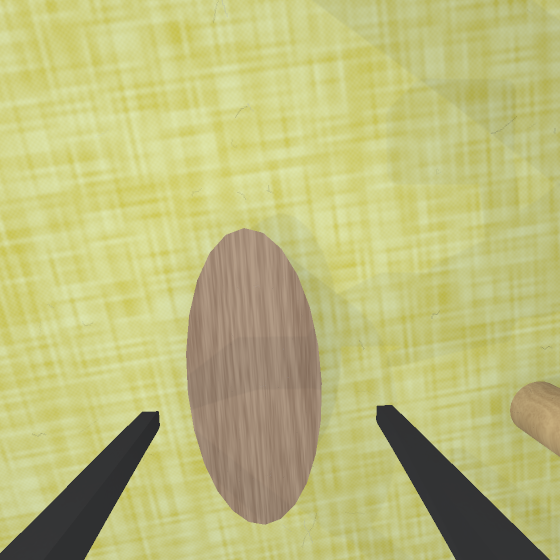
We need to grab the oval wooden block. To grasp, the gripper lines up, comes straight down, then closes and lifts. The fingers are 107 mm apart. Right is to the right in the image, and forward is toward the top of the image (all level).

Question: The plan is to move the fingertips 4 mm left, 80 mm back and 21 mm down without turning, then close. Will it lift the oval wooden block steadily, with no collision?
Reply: No

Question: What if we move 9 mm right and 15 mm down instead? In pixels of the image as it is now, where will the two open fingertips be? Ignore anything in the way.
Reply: [188, 399] and [379, 394]

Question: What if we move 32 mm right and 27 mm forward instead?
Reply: [224, 364] and [441, 360]

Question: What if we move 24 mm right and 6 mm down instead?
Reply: [211, 409] and [415, 404]

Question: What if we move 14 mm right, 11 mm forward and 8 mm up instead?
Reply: [182, 408] and [415, 402]
